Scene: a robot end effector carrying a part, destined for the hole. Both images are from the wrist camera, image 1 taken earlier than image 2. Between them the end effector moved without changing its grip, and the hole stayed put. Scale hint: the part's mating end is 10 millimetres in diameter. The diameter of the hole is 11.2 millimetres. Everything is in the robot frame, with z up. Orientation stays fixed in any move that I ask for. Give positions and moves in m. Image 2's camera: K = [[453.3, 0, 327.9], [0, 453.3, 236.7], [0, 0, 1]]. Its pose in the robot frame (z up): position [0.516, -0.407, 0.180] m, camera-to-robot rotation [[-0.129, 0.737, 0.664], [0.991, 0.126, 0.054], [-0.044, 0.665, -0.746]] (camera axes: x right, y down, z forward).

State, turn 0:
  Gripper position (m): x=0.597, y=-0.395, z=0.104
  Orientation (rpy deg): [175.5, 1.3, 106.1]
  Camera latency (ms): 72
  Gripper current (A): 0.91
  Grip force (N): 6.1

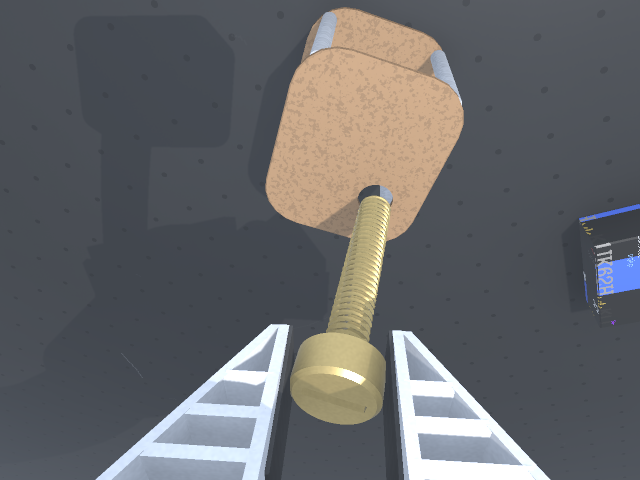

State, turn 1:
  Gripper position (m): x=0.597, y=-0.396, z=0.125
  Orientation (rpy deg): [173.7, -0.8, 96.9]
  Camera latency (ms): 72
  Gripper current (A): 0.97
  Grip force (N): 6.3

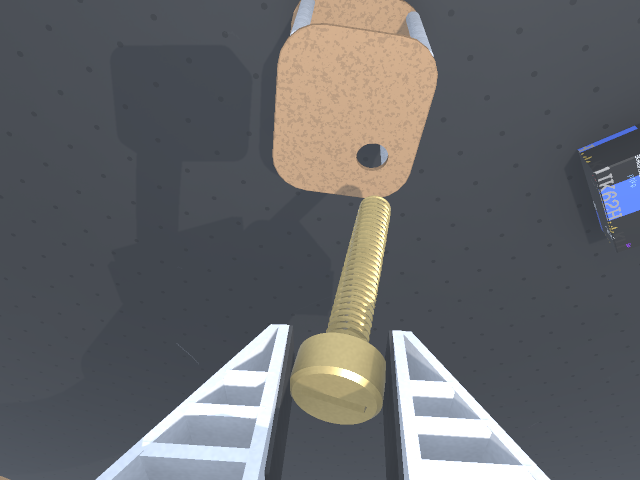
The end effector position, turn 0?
x=0.597, y=-0.395, z=0.104

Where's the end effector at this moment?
x=0.597, y=-0.396, z=0.125

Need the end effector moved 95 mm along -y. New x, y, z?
x=0.597, y=-0.491, z=0.125

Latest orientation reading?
[173.7, -0.8, 96.9]
